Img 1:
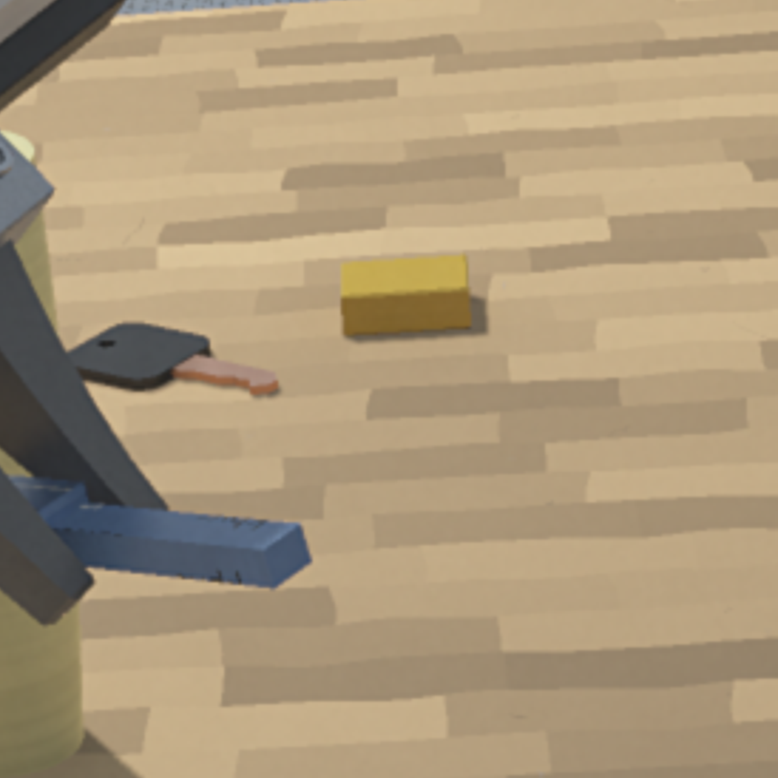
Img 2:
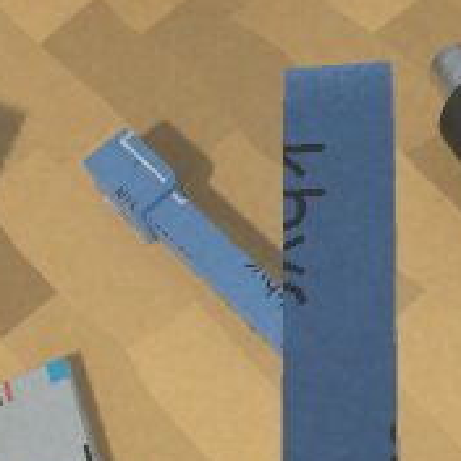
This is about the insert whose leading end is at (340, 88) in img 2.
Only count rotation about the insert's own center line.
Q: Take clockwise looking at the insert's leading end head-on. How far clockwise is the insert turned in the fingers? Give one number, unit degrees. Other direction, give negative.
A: 7
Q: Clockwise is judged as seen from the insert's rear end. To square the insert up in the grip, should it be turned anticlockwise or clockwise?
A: Clockwise
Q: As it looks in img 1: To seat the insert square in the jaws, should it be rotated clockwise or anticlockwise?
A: Anticlockwise
